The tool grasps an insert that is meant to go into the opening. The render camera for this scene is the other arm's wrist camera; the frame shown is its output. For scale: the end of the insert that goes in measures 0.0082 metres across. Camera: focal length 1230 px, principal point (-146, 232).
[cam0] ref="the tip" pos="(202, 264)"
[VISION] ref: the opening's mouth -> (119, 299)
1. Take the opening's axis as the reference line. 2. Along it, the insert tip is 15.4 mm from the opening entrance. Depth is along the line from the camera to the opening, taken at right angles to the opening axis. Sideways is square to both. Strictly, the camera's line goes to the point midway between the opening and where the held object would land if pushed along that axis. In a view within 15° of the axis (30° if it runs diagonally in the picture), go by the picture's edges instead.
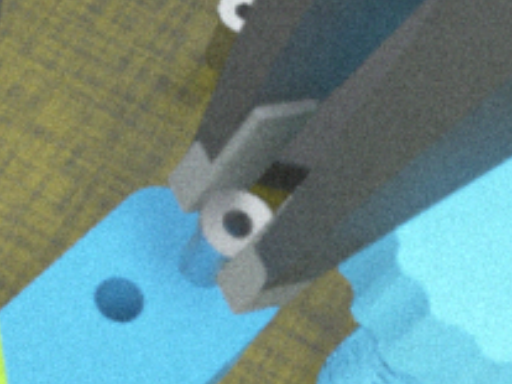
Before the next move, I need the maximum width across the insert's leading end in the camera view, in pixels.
53
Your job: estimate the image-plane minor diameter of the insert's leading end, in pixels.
46
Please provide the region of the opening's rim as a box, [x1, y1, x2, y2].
[94, 276, 144, 322]
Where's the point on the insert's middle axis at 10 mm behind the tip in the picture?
(223, 240)
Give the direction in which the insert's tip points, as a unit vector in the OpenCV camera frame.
[-0.06, 0.39, 0.92]
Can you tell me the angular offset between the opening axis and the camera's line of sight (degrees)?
28
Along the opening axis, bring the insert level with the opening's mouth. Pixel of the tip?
(177, 304)
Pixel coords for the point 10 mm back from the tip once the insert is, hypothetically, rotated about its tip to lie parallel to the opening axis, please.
(220, 234)
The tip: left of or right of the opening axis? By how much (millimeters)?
8.8 mm right
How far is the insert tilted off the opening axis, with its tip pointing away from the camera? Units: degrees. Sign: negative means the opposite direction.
3
